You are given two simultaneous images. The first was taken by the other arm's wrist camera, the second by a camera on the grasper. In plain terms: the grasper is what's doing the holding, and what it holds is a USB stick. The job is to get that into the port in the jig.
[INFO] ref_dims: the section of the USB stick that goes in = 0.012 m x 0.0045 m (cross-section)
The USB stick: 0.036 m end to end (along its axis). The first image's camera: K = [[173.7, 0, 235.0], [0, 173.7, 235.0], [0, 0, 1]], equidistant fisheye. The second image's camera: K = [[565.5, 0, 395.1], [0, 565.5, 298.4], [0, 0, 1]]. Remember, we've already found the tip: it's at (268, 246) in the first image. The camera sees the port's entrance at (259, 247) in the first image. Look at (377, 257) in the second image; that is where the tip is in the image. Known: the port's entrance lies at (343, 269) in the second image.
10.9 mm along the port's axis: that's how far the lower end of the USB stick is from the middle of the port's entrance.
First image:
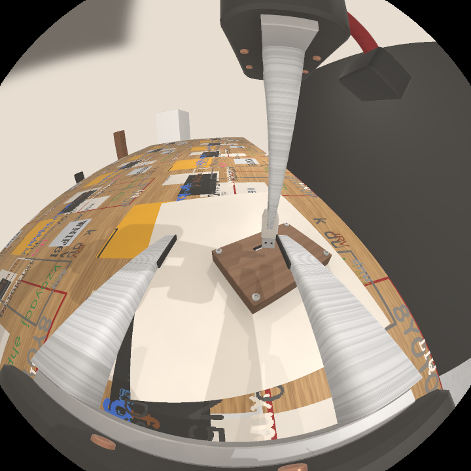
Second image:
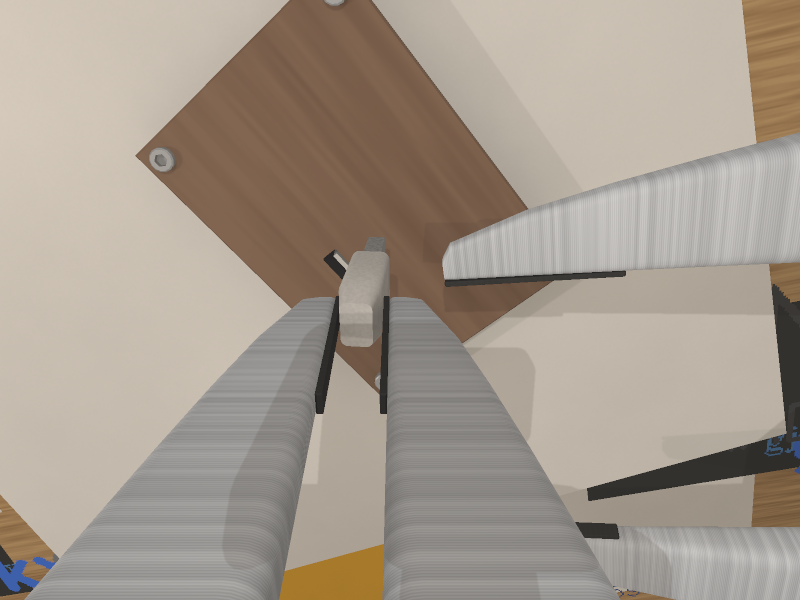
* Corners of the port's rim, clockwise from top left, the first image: (252, 248), (262, 244), (265, 246), (255, 251)
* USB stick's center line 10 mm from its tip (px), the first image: (268, 237)
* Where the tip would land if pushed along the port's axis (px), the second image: (378, 243)
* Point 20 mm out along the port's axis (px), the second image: (337, 298)
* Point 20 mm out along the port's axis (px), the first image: (260, 231)
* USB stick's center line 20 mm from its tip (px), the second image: (367, 290)
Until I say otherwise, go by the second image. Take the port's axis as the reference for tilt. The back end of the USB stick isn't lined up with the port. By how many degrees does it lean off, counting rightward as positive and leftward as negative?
-5.2°
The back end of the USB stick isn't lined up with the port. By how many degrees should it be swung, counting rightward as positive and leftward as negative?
+5.2°
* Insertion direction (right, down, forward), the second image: [0.00, -0.44, 0.90]
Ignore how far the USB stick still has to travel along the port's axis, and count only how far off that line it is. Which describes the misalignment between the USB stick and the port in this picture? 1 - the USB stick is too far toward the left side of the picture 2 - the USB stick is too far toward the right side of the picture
2
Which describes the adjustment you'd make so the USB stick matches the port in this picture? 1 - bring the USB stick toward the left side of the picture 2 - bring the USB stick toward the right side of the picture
1
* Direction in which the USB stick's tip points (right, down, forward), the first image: [0.03, 0.86, 0.51]
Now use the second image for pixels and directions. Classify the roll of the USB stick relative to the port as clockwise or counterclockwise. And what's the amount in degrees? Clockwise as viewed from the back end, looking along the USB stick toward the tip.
39.7° clockwise
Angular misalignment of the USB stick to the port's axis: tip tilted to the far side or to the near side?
Near side
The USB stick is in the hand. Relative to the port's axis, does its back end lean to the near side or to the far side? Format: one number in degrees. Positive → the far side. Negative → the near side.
3.0
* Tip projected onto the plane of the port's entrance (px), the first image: (266, 255)
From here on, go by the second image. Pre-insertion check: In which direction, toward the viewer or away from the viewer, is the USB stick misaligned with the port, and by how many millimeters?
Toward the viewer, 9.8 mm
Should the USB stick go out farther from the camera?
Yes
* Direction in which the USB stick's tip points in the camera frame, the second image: [0.10, -0.47, 0.88]
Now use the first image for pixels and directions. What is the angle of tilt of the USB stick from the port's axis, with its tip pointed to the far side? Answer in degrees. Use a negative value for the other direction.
-5.5
